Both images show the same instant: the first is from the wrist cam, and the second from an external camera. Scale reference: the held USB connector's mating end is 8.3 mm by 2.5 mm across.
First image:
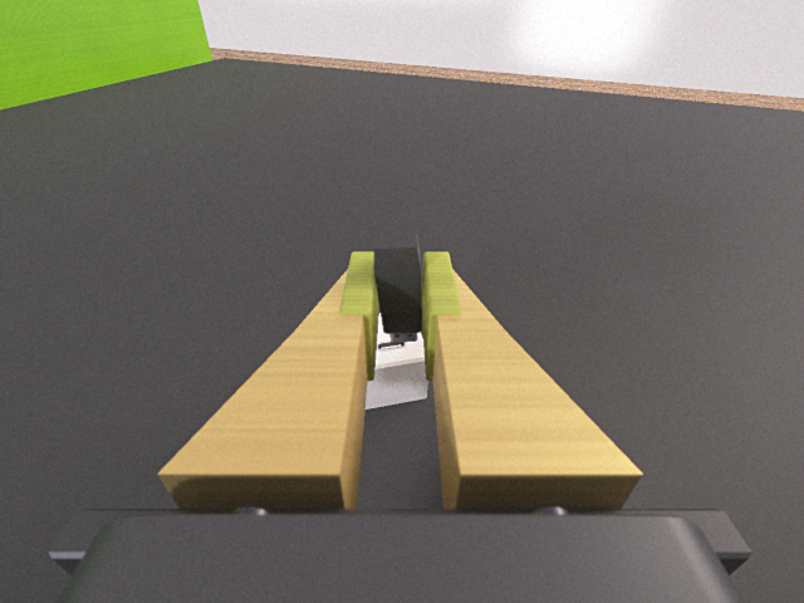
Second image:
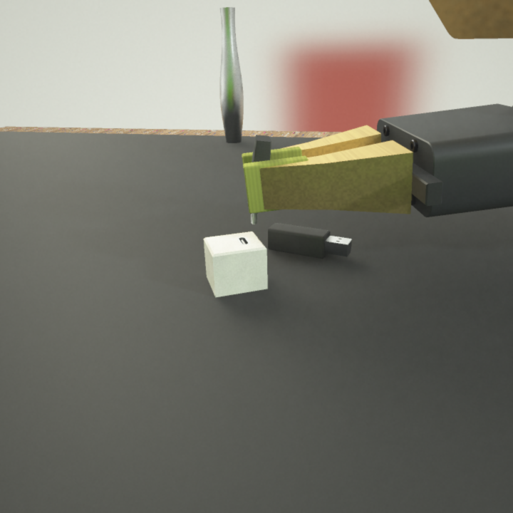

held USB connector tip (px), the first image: (404, 339)
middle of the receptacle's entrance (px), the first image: (391, 345)
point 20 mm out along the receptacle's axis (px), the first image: (391, 297)
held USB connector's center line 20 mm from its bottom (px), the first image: (399, 293)
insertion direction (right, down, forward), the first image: [-0.02, 0.77, 0.64]
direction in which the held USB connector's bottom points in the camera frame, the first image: [0.06, 0.68, 0.73]
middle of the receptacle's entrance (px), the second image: (243, 240)
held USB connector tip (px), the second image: (253, 220)
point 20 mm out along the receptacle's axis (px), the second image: (241, 198)
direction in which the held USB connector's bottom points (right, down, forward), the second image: [-0.11, 0.87, 0.48]
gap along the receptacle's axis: 8.1 mm
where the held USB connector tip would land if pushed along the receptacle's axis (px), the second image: (254, 237)
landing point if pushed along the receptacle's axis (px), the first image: (403, 357)
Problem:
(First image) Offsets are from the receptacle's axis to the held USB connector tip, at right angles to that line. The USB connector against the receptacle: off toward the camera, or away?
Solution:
toward the camera
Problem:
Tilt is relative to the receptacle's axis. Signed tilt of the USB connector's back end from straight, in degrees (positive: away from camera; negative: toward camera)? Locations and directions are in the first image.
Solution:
-7.8°
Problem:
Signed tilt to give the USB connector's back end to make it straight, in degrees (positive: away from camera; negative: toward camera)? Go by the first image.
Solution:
+7.8°
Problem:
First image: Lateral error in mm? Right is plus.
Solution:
3.9 mm
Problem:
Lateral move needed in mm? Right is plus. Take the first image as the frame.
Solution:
-3.9 mm
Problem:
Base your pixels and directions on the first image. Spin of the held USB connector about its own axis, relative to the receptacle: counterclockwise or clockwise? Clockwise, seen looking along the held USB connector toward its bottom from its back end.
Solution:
clockwise
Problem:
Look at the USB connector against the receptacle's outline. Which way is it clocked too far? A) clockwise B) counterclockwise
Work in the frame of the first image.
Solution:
A
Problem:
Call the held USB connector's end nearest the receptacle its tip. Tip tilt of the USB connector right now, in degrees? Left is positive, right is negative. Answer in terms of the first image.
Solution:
-4.5°
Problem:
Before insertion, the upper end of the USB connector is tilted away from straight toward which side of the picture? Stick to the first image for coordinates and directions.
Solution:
Left
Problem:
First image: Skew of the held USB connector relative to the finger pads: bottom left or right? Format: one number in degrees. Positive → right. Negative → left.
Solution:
3.4
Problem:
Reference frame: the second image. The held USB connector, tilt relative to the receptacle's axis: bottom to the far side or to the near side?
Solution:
far side
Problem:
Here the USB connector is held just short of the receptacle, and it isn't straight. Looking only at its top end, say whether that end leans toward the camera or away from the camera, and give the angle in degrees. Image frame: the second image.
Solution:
Toward the camera, 4.4°
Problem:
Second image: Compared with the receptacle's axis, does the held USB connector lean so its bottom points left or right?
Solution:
left
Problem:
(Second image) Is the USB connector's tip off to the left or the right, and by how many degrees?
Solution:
The left, 7.8°
